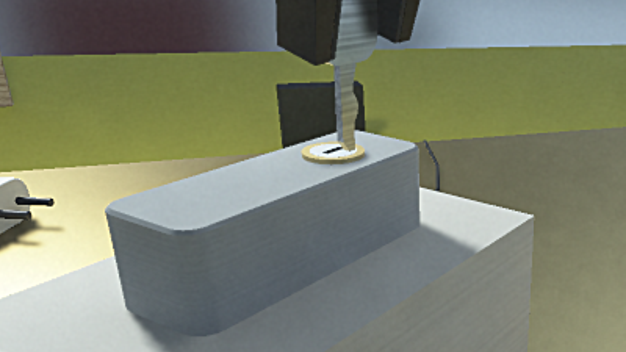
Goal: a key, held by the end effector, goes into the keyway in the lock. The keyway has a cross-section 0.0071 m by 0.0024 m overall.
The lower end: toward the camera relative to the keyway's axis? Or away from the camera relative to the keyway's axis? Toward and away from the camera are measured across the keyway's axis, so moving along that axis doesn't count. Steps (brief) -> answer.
Lower end at (349, 149), keyway at (333, 150)
Gap along the axis ≈ 2.6 mm
Pushed straight in, it lands at (350, 159)
Its miss has a component of 9.4 px toward the camera
Scale that way ≈ 1.09 px/mm
Offset = 9.4 / 1.09 = 8.6 mm
Answer: Toward

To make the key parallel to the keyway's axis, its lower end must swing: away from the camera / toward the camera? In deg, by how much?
0°

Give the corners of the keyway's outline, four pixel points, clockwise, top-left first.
(321, 152), (338, 146), (345, 148), (327, 154)

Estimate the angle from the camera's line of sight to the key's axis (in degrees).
73°

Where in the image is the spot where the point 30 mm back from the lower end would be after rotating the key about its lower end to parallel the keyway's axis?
(342, 35)
